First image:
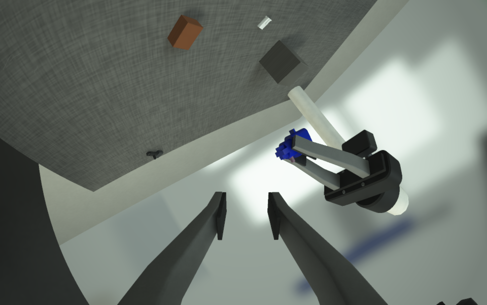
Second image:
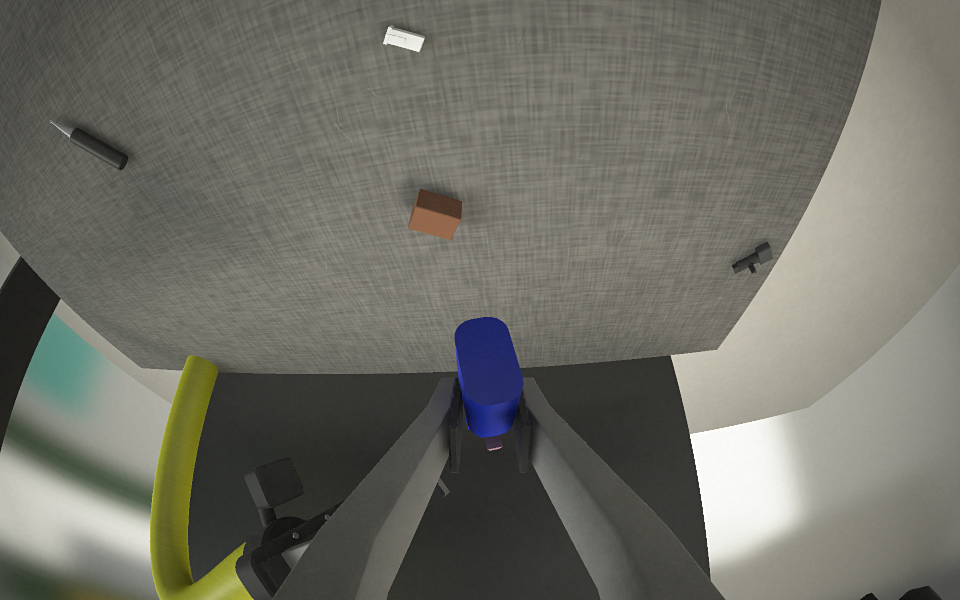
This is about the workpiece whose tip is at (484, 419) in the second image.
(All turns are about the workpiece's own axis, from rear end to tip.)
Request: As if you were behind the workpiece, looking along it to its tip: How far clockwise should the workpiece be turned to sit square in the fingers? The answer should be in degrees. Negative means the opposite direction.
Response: 12
